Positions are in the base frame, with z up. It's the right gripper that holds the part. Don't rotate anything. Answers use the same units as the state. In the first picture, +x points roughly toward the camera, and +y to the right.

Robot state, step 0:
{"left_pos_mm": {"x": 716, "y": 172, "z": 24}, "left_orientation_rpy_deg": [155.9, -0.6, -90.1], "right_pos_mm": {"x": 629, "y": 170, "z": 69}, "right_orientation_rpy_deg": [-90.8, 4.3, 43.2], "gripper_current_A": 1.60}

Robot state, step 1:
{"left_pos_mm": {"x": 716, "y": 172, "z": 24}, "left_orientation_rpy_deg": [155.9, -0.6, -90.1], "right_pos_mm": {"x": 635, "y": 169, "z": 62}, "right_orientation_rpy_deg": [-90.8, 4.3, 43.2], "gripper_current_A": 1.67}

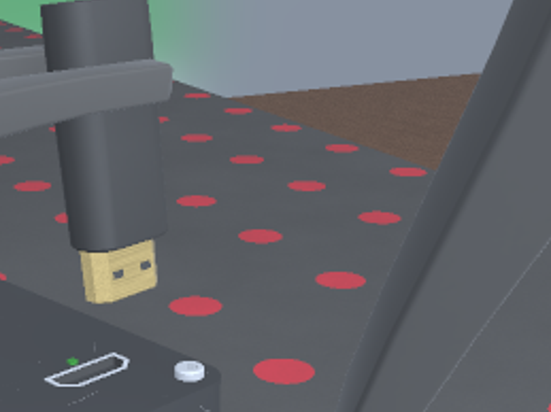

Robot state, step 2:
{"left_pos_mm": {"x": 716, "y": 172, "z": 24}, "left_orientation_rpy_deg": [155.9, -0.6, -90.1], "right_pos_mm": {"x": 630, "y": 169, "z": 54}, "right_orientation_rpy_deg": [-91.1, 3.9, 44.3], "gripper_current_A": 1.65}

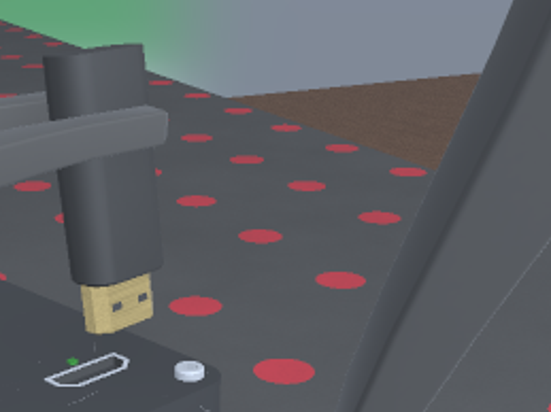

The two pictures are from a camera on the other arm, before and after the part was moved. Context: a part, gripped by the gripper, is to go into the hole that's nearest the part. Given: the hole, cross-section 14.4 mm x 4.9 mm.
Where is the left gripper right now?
{"x": 716, "y": 172, "z": 24}
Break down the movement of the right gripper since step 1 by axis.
{"x": -5, "y": 0, "z": -8}
